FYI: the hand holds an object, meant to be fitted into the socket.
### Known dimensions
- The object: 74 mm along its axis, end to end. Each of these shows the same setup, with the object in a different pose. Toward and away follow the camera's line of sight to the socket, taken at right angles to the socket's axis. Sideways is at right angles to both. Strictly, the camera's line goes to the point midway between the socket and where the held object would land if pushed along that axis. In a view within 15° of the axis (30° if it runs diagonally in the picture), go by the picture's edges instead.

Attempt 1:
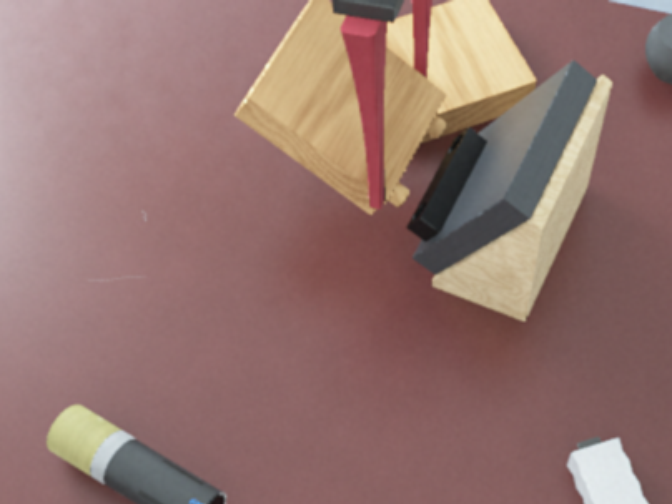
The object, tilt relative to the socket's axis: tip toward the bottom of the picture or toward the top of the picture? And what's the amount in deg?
Up, 0.1°

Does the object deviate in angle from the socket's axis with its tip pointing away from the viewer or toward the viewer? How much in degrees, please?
Toward, 0.1°
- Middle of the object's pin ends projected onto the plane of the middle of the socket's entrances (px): (438, 176)

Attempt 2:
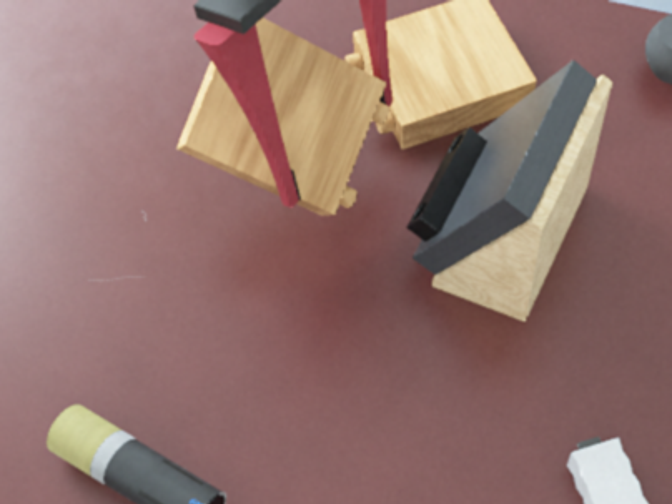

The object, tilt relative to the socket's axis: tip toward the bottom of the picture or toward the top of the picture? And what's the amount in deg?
Up, 10.2°

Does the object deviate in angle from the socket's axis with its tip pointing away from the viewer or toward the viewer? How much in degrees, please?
Away, 8.0°
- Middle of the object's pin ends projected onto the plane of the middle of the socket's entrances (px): (416, 194)

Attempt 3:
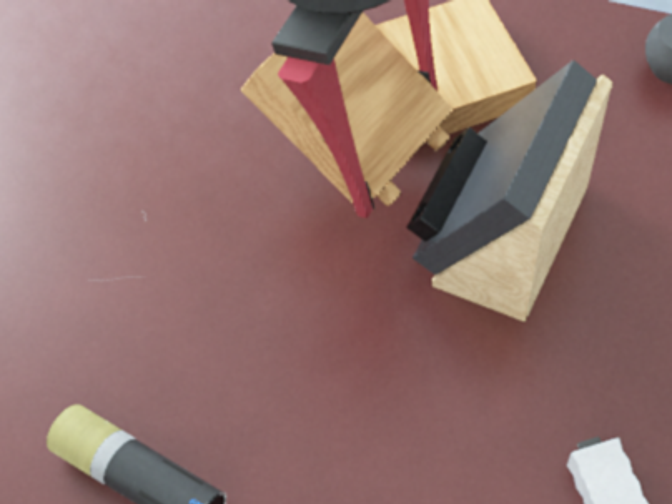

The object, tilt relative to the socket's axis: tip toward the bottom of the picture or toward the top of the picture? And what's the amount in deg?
Down, 8.6°

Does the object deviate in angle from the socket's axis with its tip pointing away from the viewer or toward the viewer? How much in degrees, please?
Toward, 6.0°
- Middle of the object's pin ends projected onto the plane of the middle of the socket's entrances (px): (432, 181)

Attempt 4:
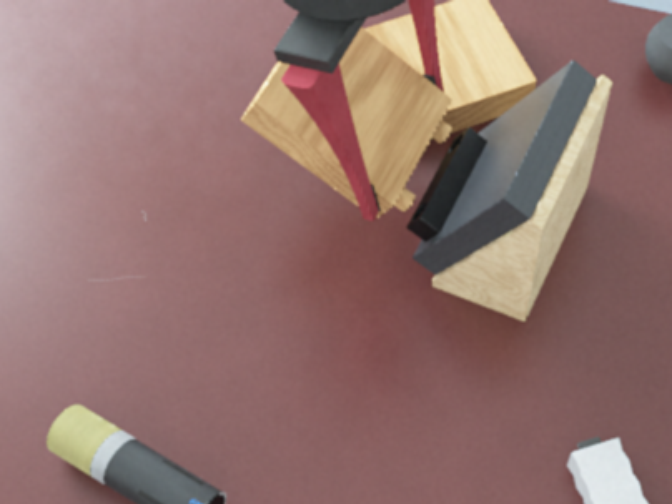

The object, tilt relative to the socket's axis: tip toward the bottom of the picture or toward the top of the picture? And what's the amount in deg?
0.0°

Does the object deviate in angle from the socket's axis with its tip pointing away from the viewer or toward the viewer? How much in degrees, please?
0.0°
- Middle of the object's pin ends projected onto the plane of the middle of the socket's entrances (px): (437, 176)

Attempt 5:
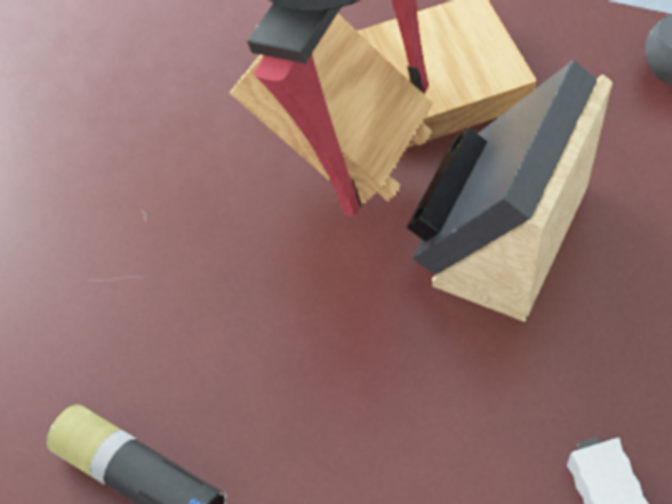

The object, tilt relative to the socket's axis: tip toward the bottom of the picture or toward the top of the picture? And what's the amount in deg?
Down, 4.8°
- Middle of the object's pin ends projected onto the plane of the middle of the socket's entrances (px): (433, 182)

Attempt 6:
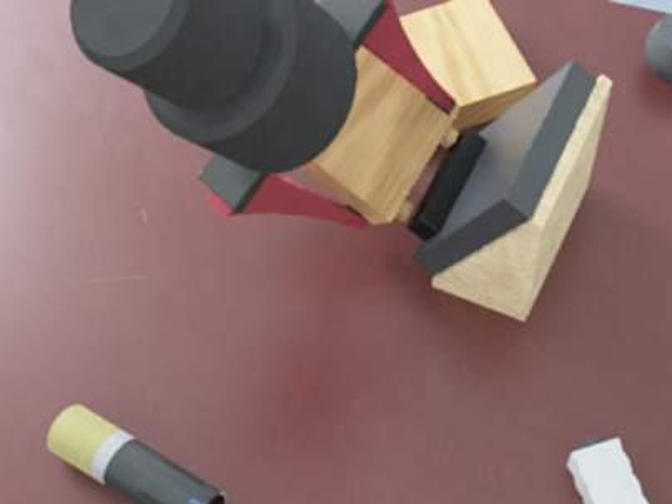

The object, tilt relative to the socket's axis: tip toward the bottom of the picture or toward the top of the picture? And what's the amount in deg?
Down, 2.1°

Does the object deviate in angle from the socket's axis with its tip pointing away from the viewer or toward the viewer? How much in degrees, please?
Away, 7.4°
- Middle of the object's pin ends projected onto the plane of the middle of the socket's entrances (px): (431, 177)

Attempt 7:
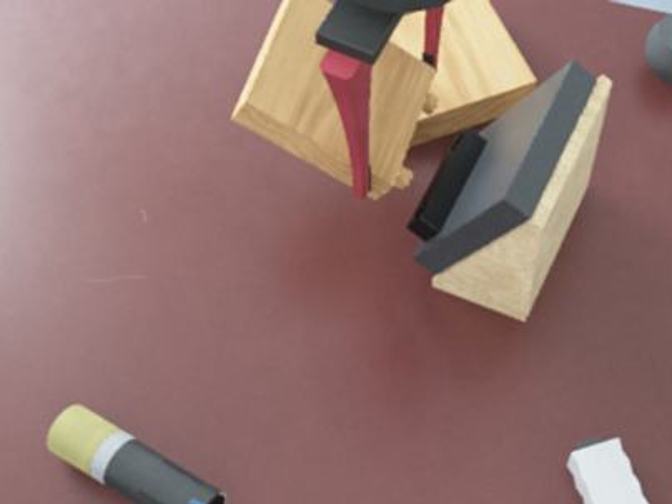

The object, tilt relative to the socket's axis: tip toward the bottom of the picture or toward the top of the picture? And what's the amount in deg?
Up, 6.7°

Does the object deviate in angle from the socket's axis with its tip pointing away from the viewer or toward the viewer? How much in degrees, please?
Away, 4.5°
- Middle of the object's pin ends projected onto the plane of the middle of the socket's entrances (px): (445, 162)

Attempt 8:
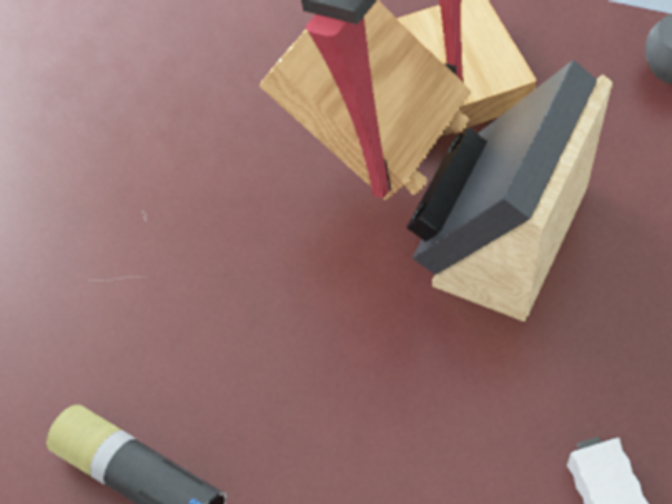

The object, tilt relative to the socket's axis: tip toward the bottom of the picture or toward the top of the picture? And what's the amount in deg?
Down, 5.2°

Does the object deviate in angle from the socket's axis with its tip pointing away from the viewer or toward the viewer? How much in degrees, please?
Toward, 3.3°
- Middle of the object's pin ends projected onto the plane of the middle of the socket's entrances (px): (449, 162)
